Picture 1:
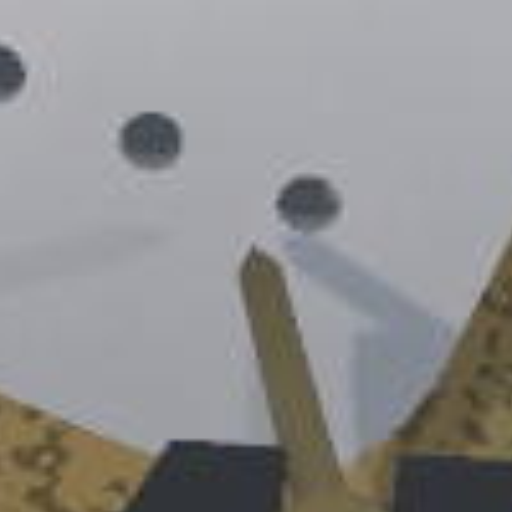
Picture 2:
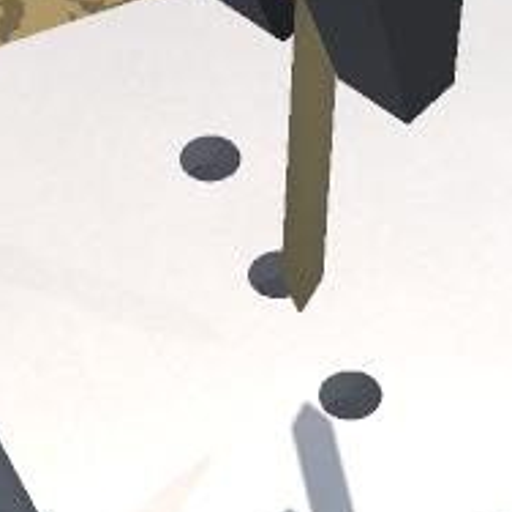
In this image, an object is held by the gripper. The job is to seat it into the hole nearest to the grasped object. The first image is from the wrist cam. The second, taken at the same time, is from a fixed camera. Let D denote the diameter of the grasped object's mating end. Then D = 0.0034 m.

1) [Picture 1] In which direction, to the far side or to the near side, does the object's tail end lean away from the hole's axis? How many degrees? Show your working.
If it were straight, the object would be seen about 22° from end-on
It's seen about 24° from end-on
Its tail end leans 24 - 22 = 2° to the far side, so its tip points to the near side
Answer: 2 deg to the far side
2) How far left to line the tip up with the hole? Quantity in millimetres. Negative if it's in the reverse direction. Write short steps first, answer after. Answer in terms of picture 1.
Tip at [253, 249], hole at [308, 204]
Gap along the axis ≈ 8.2 mm
Pushed straight in, it lands at [253, 214]
Its miss has a component of 55.2 px left
Scale that way ≈ 11.91 px/mm
Offset = 55.2 / 11.91 = 4.6 mm
Answer: -4.6
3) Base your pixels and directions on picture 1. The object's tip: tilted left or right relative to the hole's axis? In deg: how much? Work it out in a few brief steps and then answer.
Tip at [253, 249]
30 mm back along its center line: [299, 423]
If it were straight, that would be at [253, 411]
The difference has a component of 44.9 px right
At about 15.36 px/mm, that's 44.9 / 15.36 = 2.9 mm
Its tail end leans asin(2.9 / 30) = 6° that way, so its tip points left
Answer: 6 deg left
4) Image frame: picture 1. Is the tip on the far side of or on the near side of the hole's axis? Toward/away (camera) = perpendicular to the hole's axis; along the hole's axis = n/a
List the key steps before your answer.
Picture 1: tip at [253, 249], hole at [308, 204]
Picture 2: tip at [300, 309], hole at [350, 395]
Let g be the gap along the axis, d the offset away from picture 1's camera, and s the offset to the right in picture 1
s ≈ -4.6 mm
In picture 1 it looks 3.4 mm out along the axis: 0.35 g + 0.94 d + 0.04 s = 3.4
In picture 2 it looks 7.0 mm out along the axis: 0.63 g - 0.6 d - 0.5 s = 7.0
Solving: g = 8.2 mm, d = 0.8 mm
Answer: far side
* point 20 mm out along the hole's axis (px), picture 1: [315, 294]
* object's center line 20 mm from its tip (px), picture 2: [308, 163]
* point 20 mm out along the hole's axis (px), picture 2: [348, 236]
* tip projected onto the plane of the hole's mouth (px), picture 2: [301, 372]
